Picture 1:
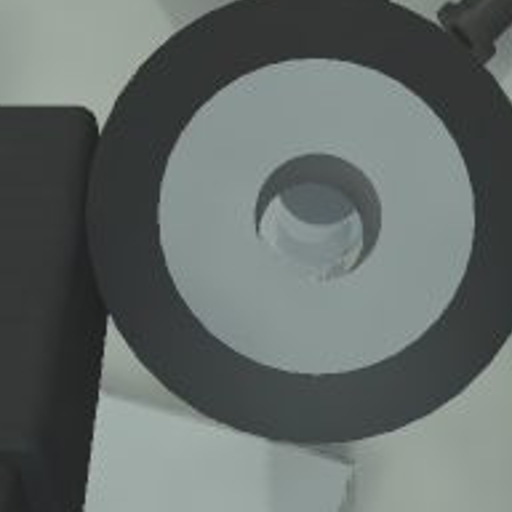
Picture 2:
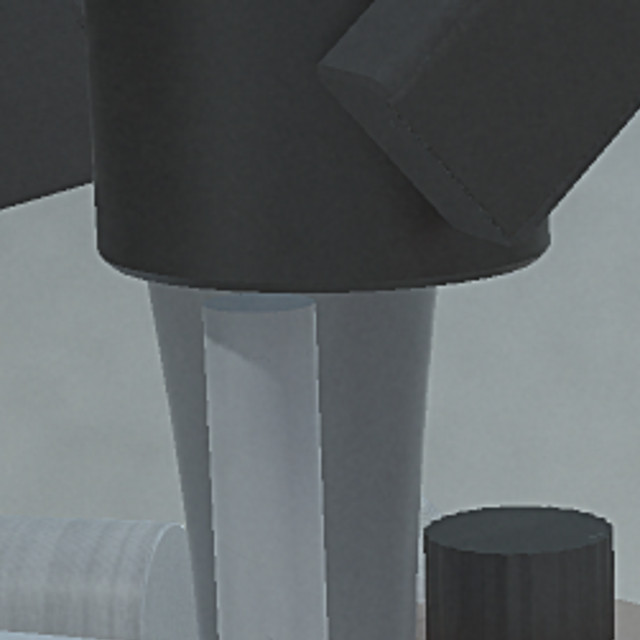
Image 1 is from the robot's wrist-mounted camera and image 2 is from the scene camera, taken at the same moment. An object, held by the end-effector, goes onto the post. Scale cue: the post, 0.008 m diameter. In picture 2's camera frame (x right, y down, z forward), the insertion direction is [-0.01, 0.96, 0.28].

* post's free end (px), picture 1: (321, 180)
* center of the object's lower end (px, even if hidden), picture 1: (311, 235)
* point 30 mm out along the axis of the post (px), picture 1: (335, 135)
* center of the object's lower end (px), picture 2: (326, 255)
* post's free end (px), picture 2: (258, 302)
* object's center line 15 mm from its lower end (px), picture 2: (319, 45)
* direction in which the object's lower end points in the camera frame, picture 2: [-0.01, 0.96, 0.28]
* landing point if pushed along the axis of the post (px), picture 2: (328, 298)
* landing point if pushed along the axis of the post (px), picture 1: (310, 237)
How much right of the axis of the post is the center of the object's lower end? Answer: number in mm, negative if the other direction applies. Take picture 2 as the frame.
+5
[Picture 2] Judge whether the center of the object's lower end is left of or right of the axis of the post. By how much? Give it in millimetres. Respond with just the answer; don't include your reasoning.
right, 5 mm
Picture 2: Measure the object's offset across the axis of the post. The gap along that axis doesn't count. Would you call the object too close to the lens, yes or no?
No
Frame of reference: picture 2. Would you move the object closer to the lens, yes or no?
Yes
